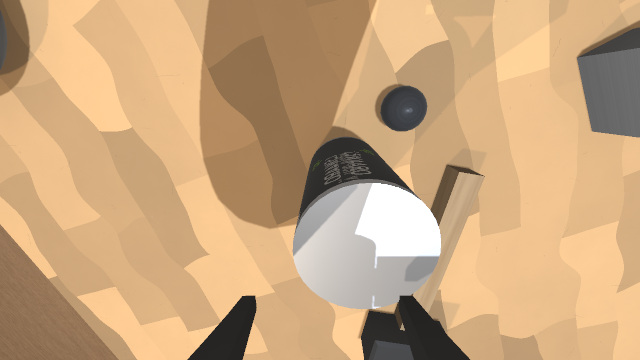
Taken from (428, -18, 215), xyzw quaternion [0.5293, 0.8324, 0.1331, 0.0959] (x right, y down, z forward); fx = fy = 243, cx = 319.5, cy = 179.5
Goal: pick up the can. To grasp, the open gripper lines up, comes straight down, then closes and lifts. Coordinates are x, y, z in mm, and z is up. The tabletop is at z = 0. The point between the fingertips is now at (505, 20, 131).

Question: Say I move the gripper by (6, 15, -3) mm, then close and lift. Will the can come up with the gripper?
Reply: No

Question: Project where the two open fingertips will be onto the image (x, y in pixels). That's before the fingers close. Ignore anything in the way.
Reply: (283, 317) and (418, 317)
